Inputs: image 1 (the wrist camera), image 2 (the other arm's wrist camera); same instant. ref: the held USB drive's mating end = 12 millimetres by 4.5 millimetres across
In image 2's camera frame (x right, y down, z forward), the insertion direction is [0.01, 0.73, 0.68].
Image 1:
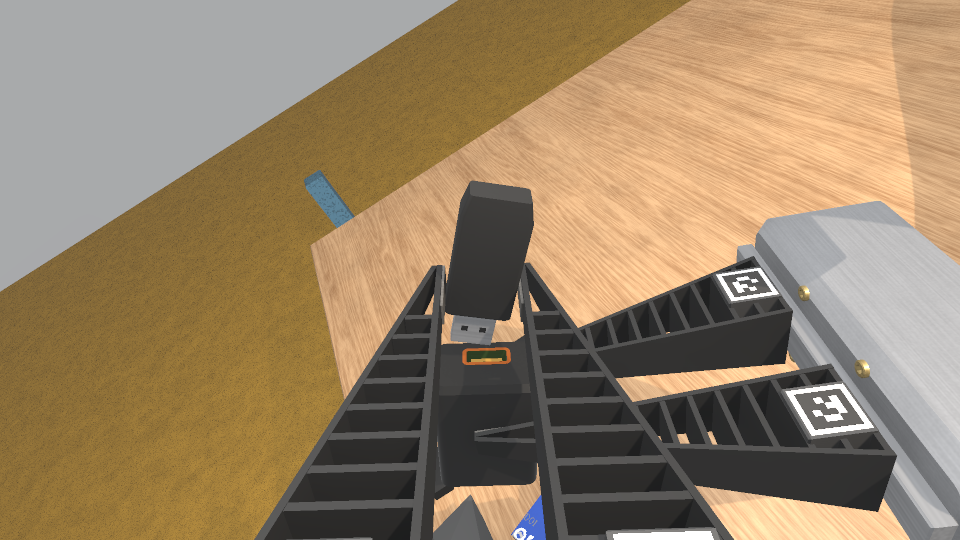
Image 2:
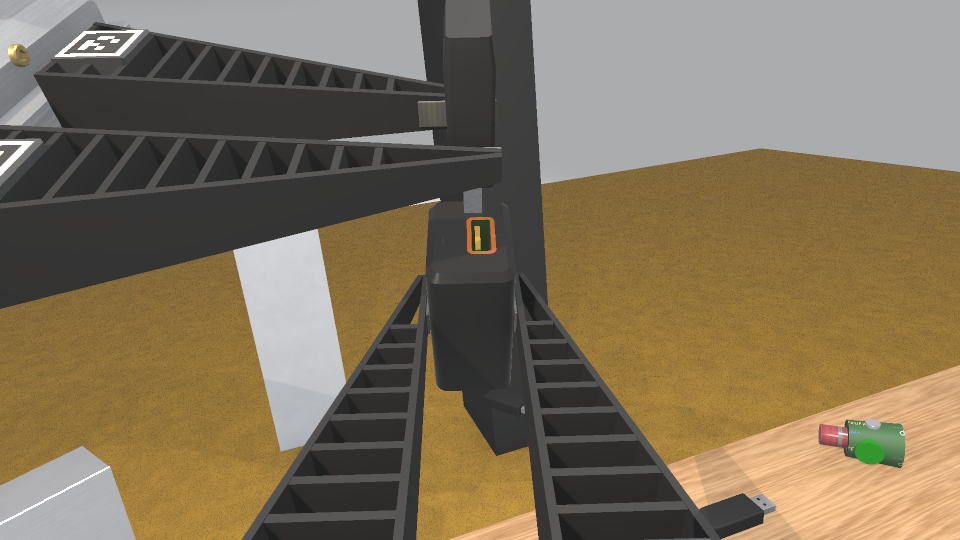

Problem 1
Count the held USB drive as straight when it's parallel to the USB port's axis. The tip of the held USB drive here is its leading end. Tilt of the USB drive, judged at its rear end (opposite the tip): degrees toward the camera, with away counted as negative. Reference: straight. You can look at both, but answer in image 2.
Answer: 10.9°
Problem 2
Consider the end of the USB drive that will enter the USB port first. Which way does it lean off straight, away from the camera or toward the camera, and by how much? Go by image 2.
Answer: Away from the camera, 10.9°
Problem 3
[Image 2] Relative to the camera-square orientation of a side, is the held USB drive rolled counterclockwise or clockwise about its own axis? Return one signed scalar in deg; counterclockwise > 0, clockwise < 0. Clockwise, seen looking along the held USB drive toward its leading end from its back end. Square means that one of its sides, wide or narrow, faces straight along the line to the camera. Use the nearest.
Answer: +0.3
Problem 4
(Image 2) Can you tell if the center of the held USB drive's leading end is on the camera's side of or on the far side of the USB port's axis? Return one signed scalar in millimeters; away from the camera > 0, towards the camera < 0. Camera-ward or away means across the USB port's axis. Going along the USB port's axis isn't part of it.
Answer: +4.6
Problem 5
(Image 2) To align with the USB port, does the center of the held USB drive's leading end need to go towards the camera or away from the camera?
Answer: Towards
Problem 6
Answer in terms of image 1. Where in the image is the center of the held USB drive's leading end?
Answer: [470, 338]
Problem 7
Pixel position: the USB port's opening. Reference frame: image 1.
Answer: [486, 356]
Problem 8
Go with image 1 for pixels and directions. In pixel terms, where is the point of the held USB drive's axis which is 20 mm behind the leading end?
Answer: [481, 285]
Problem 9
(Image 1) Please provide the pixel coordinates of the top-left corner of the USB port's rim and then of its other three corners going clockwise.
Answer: [466, 351], [506, 350], [507, 361], [466, 362]
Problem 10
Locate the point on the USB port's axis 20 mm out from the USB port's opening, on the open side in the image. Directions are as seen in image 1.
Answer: [485, 305]
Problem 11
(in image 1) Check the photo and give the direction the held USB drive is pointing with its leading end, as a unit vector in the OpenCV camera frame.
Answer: [-0.16, 0.81, 0.57]
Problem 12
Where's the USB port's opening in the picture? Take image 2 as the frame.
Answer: [481, 235]
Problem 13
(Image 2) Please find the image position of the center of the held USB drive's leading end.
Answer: [472, 195]
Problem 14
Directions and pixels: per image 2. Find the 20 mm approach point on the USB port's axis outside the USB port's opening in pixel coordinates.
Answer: [480, 169]
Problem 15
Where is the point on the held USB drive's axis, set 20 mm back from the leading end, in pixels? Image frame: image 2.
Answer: [471, 135]
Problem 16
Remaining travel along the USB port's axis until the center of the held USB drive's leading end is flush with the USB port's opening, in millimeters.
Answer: 9.1 mm
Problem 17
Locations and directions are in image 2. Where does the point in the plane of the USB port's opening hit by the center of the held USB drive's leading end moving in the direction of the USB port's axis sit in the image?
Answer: [473, 223]
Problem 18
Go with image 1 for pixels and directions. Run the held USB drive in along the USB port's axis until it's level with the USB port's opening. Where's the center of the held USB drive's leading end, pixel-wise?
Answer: [471, 361]
